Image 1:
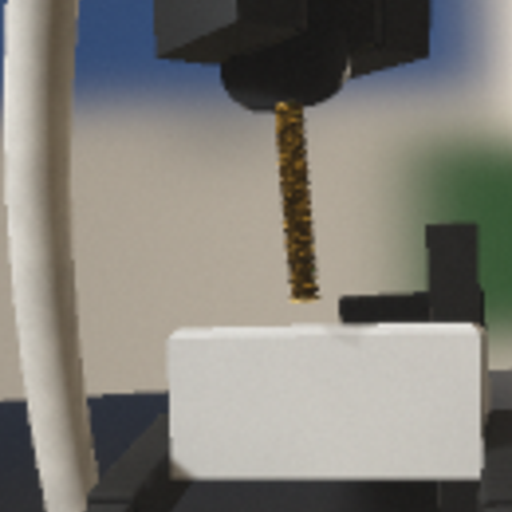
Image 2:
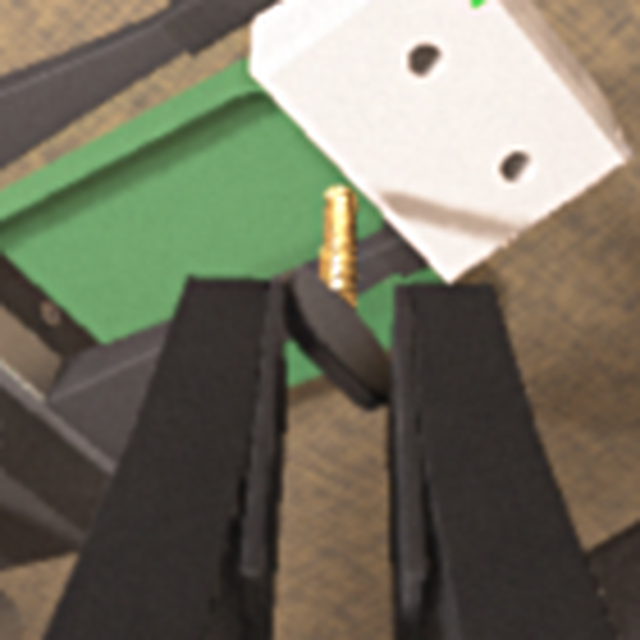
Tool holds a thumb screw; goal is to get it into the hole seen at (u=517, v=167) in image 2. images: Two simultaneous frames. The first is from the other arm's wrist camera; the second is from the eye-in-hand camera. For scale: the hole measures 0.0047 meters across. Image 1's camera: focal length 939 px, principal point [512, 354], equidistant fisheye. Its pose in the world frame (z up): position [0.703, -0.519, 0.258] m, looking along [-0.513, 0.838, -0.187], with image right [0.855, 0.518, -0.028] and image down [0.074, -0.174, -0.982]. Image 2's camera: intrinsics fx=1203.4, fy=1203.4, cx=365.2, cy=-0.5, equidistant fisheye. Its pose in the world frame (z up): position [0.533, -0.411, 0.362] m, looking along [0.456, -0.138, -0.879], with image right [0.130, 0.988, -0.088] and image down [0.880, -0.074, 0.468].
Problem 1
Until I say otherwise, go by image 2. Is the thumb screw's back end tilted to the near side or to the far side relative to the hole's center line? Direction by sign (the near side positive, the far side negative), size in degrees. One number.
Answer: 5

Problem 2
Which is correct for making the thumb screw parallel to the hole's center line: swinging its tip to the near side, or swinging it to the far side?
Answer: Near side

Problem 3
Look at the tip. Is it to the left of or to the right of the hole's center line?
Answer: Left

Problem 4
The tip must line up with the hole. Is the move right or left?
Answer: Right

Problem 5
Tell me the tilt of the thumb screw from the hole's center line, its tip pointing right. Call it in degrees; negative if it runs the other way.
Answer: 2
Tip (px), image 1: [305, 302]
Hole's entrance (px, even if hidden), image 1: [418, 325]
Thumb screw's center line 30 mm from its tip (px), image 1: [286, 71]
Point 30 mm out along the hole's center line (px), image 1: [416, 119]
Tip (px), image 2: [341, 200]
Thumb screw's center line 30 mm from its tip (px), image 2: [338, 333]
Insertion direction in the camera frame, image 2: [-0.05, -0.38, 0.92]
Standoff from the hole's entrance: 2.9 mm
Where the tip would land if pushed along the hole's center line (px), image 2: [341, 188]
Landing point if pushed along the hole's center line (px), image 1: [305, 325]
